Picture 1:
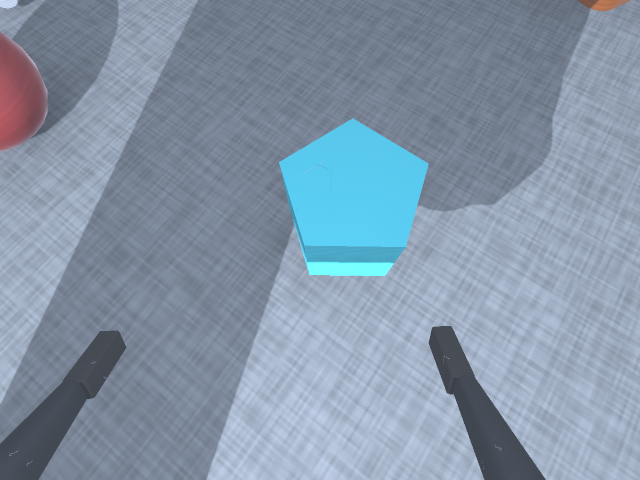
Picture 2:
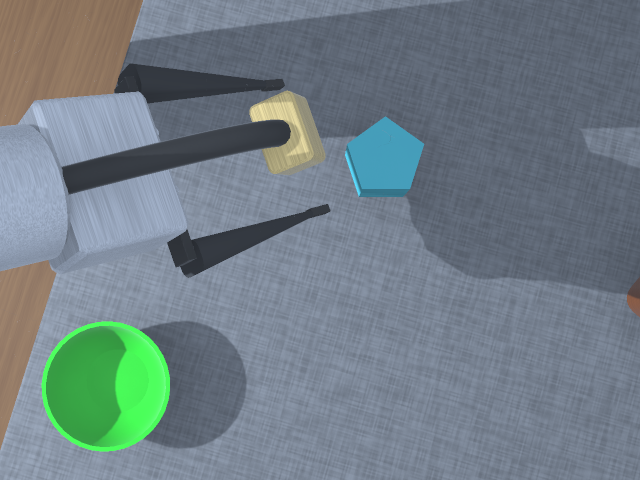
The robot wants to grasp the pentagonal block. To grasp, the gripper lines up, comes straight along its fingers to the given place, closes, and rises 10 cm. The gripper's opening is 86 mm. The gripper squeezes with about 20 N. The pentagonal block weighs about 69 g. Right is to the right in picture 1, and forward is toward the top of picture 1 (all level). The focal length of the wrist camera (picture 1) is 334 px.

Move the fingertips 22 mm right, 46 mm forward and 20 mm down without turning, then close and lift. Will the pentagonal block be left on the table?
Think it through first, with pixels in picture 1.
Open fingertips: [234, 218] and [458, 214]
Their height above the table: 27 mm
Way in: clear.
The fingers overlap it by 22 mm from their tips.
Width at the pads: 44 mm
Once gripped, the pads press on it about 20° from head-on.
Weight: about 69 g
Center of mass: [349, 209]
The pads can hold that.
Answer: No.

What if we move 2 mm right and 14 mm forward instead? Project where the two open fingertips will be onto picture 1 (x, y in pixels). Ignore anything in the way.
[140, 288] and [431, 284]

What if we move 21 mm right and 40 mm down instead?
[233, 344] and [452, 341]
